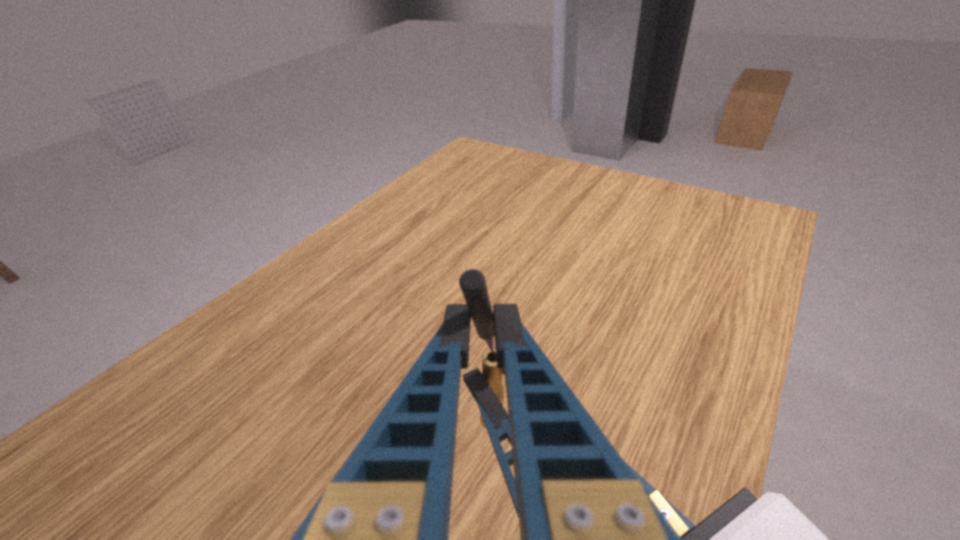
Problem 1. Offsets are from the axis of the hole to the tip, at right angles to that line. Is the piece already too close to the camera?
No
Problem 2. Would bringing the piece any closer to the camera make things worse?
No
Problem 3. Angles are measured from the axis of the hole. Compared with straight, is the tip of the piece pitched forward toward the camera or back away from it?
The tip is pitched back away from the camera.
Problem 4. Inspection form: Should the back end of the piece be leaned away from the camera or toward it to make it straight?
The back end should be leaned 13° away from the camera.
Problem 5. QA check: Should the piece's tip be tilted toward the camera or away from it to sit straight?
The tip should be tilted 13° toward the camera.
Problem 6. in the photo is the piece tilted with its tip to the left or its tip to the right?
right
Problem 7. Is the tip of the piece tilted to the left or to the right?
The tip is tilted to the right.
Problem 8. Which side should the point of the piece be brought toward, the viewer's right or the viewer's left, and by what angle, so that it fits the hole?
The viewer's left, 5°
